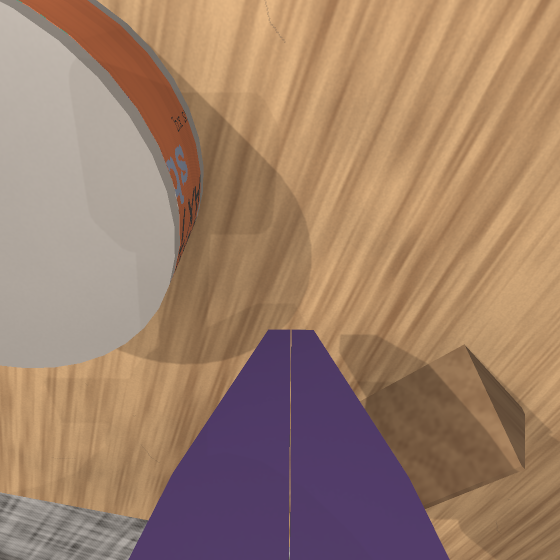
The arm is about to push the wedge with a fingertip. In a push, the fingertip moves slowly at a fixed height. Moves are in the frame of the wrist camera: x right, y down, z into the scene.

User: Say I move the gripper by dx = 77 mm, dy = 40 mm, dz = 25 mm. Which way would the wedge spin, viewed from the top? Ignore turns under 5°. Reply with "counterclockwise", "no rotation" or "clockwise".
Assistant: clockwise

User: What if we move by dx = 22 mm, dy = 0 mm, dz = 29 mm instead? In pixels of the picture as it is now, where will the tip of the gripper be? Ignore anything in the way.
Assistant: (353, 326)
